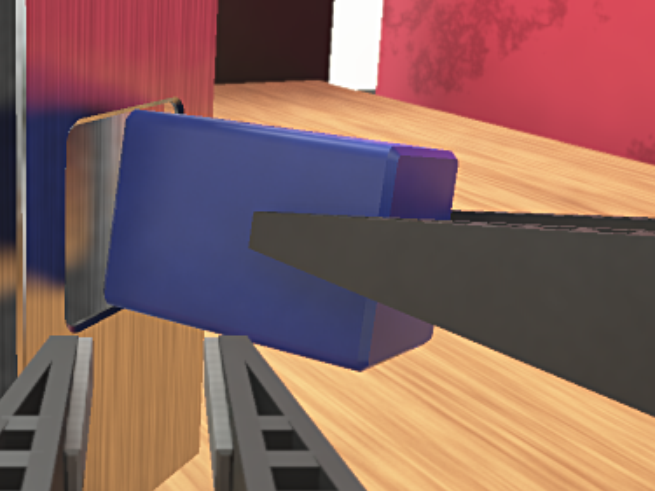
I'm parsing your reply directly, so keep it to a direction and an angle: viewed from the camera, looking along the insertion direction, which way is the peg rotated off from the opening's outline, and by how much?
clockwise 11°
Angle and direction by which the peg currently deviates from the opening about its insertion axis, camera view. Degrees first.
11° clockwise
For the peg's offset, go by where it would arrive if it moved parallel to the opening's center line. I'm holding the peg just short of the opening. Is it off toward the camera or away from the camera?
It's off away from the camera.
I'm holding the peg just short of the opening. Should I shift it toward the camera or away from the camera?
I should shift it toward the camera.
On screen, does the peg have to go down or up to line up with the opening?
Down
